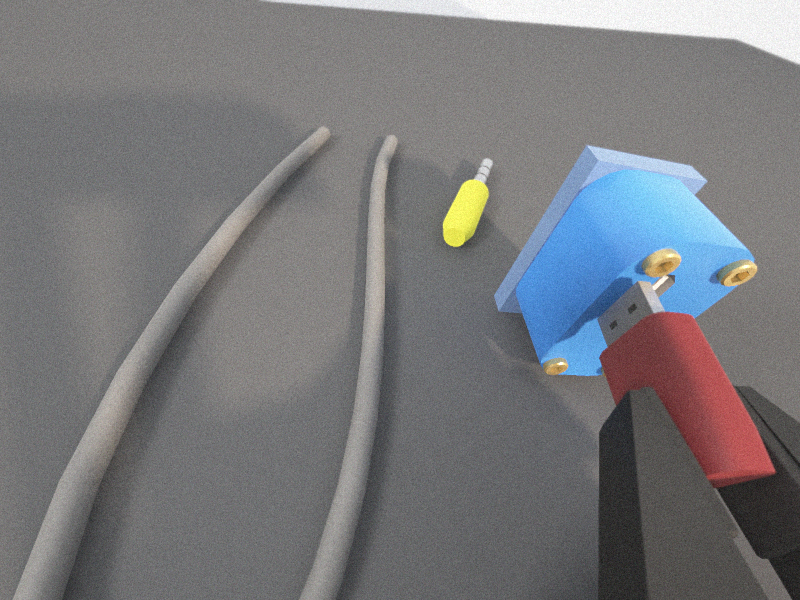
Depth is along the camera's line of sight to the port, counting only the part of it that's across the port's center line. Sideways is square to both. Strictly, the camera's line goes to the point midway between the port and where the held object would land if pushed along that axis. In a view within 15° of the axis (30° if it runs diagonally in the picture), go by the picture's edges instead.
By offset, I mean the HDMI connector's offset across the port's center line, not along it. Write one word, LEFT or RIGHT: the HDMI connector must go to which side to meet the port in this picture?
RIGHT

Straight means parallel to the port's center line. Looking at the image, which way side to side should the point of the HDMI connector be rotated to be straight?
Left

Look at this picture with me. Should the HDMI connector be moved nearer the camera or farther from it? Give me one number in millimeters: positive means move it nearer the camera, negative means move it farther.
-6 mm

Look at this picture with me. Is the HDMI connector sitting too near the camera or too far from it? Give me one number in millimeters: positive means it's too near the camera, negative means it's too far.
+6 mm

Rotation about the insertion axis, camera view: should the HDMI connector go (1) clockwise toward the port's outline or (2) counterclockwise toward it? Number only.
1

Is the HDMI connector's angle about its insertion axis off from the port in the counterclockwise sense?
Yes.
